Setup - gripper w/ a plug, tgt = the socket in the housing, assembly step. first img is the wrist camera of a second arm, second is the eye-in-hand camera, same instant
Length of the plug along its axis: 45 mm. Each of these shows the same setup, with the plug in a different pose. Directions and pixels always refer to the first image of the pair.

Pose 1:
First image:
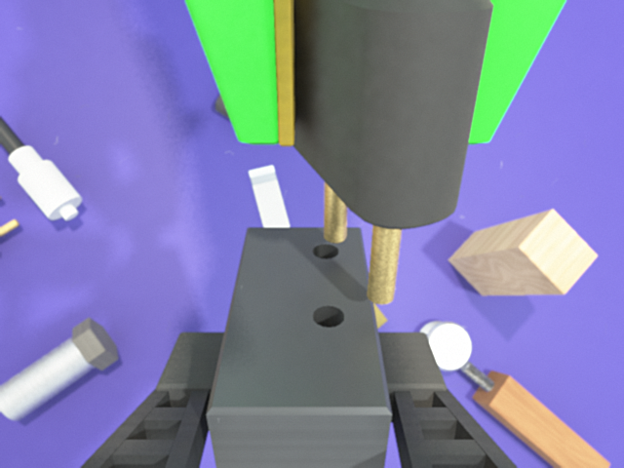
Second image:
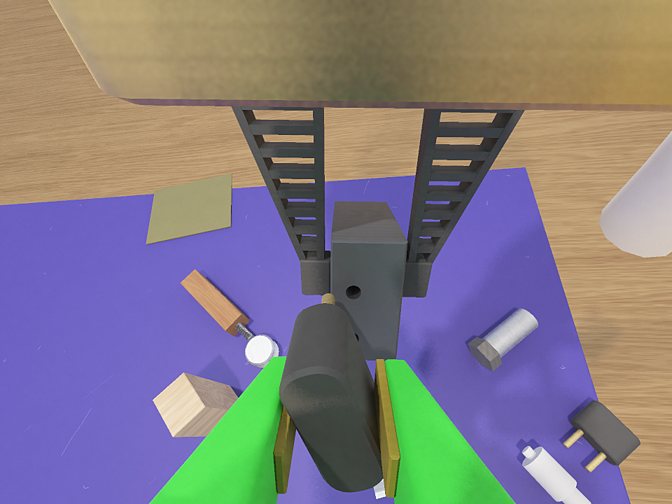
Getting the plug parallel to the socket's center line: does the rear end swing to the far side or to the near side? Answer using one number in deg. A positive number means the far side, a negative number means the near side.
0
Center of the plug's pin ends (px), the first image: (355, 265)
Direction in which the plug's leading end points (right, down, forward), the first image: [0.00, 0.84, 0.54]
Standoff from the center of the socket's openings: 3.5 mm

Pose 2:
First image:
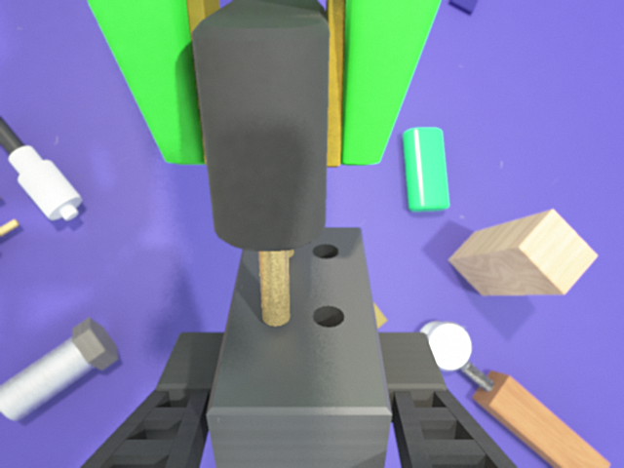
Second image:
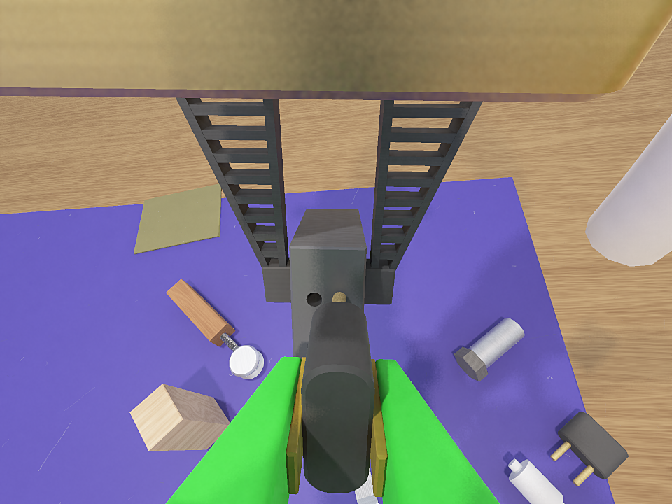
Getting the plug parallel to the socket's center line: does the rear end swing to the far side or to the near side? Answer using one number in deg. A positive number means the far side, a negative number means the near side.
-2
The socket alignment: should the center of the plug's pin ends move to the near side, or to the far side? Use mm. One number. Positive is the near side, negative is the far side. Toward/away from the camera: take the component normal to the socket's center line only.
-1.4
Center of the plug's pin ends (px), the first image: (279, 284)
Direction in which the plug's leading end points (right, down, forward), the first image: [0.00, 0.86, 0.51]
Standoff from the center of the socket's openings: 0.5 mm

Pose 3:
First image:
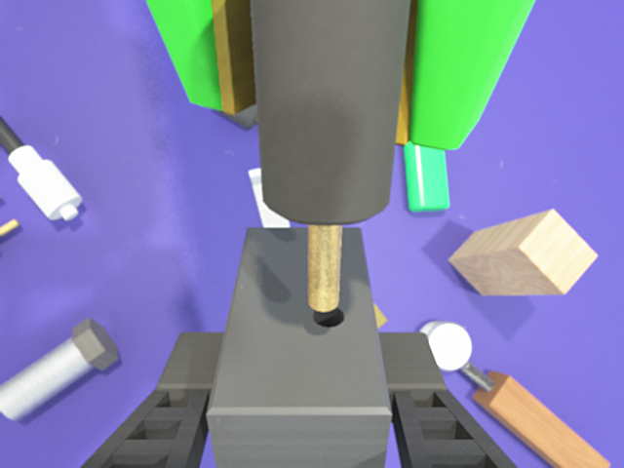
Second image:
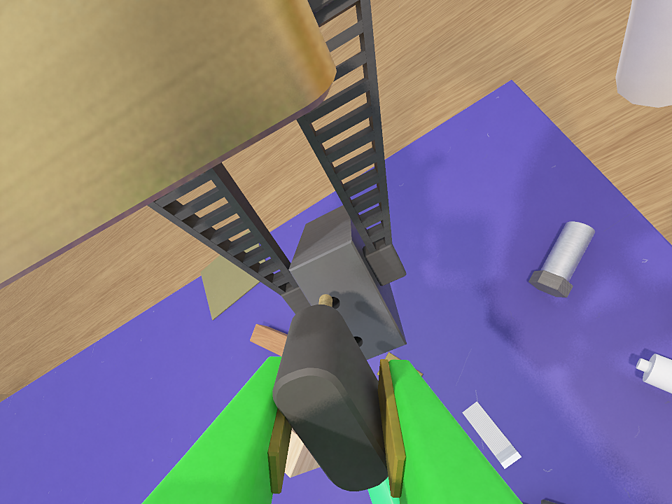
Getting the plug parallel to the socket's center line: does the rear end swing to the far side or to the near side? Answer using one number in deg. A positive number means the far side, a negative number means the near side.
0
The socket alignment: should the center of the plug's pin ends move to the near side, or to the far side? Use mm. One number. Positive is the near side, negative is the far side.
-6.6
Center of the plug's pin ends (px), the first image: (323, 265)
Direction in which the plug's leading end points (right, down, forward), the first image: [0.00, 0.84, 0.54]
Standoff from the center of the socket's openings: 8.3 mm

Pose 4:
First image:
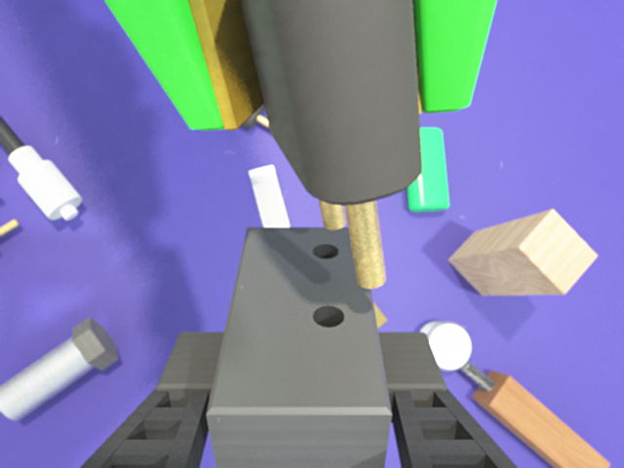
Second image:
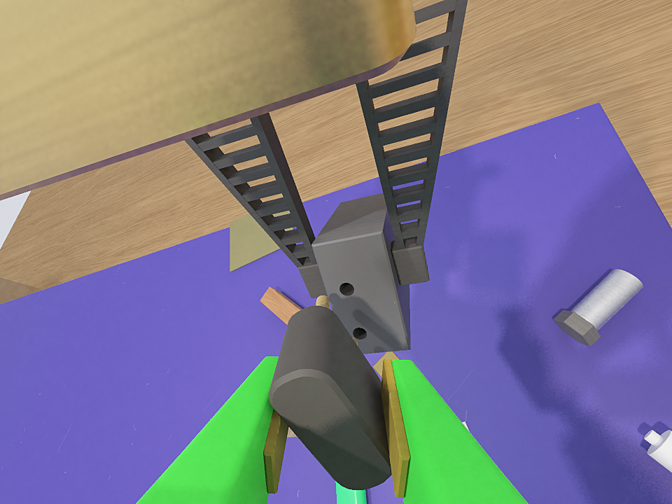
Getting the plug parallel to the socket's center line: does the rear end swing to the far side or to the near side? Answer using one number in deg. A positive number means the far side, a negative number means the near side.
0
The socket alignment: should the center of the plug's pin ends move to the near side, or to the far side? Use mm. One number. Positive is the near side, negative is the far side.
-1.7
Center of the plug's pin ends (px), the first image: (351, 251)
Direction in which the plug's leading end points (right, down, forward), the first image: [0.18, 0.84, 0.52]
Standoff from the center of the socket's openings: 7.9 mm

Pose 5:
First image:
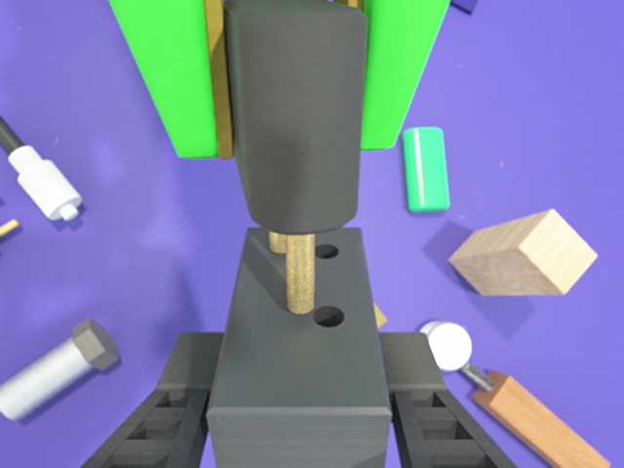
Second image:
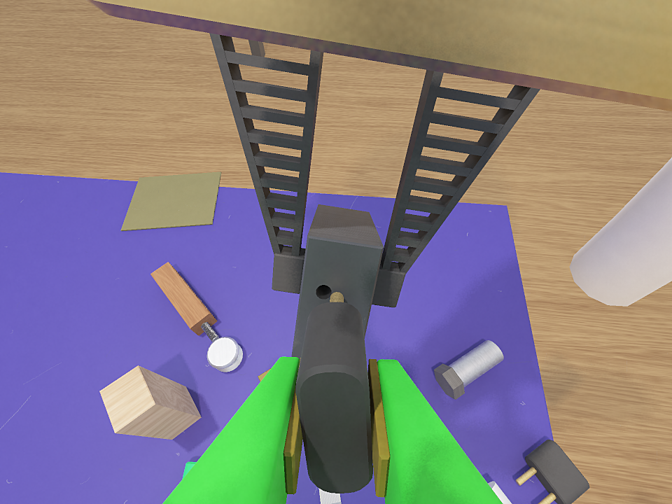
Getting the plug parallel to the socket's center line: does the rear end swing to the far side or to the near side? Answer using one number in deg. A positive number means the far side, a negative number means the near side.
-3
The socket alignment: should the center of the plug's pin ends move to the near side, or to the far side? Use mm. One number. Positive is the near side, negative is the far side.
0.1
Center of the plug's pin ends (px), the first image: (290, 275)
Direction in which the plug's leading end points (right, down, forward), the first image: [0.00, 0.87, 0.49]
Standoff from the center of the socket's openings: 1.1 mm
